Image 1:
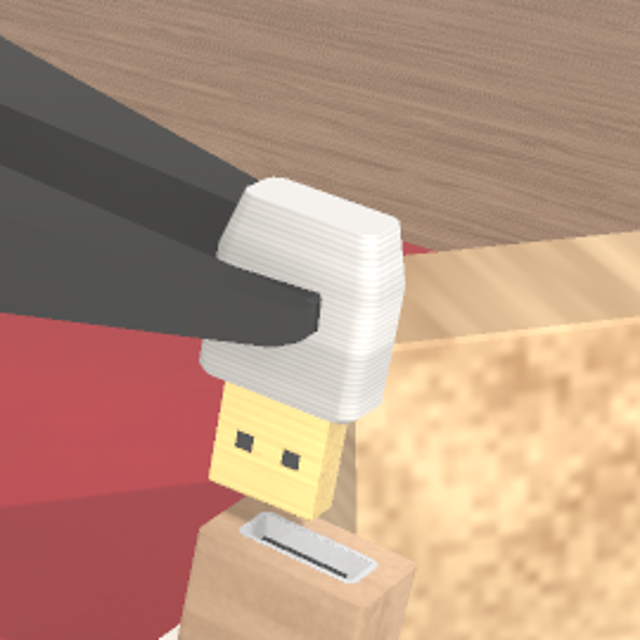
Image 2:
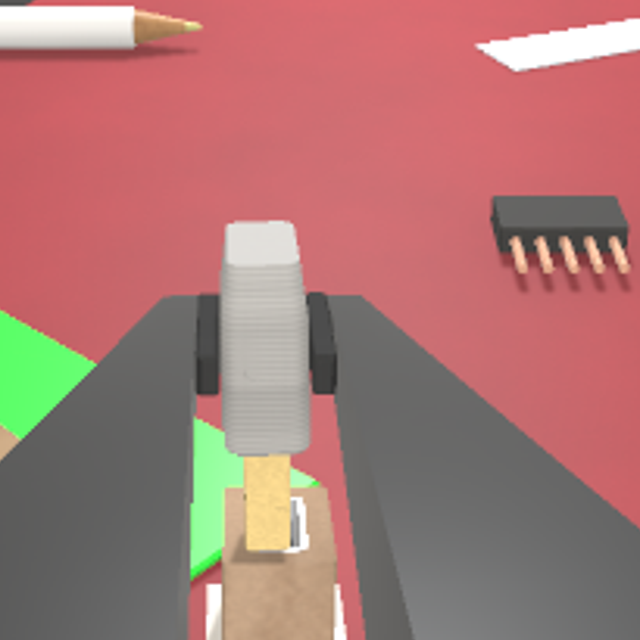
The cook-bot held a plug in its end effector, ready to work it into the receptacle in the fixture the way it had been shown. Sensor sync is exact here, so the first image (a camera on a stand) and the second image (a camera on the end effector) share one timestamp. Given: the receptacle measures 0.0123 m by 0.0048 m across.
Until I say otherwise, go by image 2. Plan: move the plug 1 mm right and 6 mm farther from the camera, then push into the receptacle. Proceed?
No. Swing the plug's back end 2° farther from the camera, pivoting on its tip. Then make that move, and slide it straight in.

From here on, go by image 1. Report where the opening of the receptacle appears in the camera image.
(308, 547)

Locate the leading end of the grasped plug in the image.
(269, 494)

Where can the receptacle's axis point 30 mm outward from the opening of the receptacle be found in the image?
(368, 276)

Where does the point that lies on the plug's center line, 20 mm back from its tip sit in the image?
(302, 312)

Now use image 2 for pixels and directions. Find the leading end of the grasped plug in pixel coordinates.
(266, 523)

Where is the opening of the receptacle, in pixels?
(277, 523)

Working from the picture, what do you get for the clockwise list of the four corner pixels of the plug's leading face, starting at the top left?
(244, 498), (286, 497), (290, 550), (245, 552)

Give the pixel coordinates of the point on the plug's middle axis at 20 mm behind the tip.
(263, 348)

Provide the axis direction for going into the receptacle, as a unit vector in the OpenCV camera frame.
[0.00, 1.00, 0.09]

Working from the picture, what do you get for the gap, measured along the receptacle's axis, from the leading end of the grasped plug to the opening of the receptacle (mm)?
3

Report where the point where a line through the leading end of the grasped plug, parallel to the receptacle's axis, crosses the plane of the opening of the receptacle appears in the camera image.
(266, 547)

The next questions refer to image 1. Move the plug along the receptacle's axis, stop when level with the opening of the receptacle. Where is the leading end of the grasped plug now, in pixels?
(264, 518)

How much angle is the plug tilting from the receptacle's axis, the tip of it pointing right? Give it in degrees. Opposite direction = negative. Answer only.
+1
